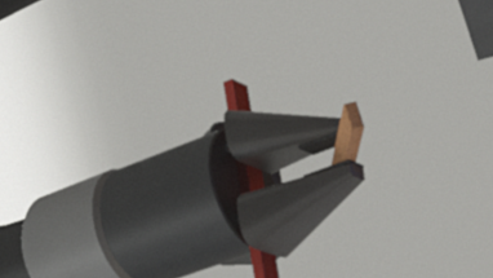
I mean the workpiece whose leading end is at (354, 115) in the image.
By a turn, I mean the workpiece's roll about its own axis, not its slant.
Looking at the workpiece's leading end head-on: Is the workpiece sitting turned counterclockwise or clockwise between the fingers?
Counterclockwise

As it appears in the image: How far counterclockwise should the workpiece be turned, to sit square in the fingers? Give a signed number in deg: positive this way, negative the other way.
-6

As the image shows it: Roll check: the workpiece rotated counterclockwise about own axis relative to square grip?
Yes
